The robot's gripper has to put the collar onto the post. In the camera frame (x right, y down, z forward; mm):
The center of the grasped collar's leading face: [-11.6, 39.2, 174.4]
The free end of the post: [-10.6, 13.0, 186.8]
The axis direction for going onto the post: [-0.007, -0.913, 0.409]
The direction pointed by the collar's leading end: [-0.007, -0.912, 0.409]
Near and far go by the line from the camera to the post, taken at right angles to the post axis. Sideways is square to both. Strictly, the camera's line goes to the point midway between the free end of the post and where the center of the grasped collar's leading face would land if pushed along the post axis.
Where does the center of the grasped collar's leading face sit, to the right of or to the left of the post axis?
Left
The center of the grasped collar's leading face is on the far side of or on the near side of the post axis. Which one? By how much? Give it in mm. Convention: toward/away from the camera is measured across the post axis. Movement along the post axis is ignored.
Near side, 0.5 mm
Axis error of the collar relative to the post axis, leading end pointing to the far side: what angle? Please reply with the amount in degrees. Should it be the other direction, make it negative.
0
